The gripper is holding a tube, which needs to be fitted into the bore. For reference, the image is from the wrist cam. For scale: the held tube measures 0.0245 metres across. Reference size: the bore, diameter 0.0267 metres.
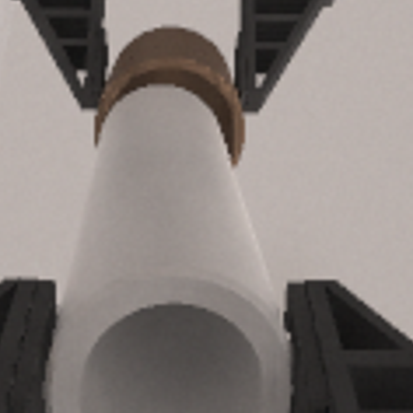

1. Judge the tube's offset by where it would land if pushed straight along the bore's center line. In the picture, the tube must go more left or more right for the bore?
More right
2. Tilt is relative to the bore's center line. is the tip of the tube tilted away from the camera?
yes
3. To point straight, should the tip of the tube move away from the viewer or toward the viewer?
toward
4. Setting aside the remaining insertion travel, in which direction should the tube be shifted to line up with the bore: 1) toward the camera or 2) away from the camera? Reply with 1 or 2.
1
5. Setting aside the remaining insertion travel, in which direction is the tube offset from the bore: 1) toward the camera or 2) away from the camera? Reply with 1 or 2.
2
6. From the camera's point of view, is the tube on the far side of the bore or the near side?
The far side
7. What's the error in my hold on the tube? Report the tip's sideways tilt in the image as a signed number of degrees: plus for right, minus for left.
-2°
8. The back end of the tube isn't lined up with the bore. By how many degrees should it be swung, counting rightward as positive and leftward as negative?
-2°
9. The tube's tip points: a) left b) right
a
